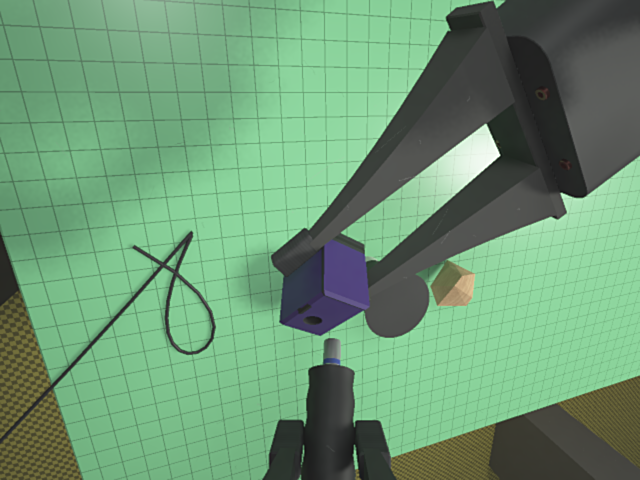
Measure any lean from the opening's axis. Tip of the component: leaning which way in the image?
Right
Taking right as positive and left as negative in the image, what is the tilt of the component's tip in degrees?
2°
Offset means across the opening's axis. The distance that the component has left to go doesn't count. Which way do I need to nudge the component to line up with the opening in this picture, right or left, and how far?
Left, 8 mm
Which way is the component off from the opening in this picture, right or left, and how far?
Right, 8 mm
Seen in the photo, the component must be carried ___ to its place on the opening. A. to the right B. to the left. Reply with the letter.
B
